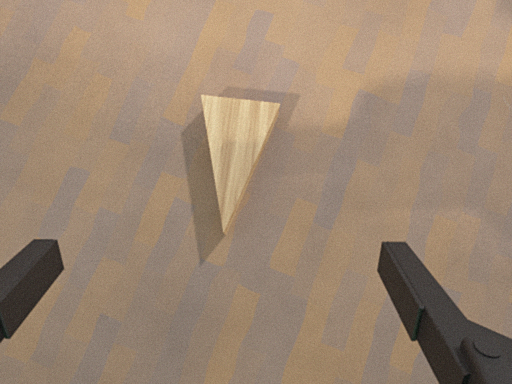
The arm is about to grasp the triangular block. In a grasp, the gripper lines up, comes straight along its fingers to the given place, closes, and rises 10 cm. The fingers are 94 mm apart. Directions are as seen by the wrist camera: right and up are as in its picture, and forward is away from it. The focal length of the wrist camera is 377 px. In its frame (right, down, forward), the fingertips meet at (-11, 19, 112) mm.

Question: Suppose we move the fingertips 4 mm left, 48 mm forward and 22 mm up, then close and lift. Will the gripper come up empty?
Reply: Yes.
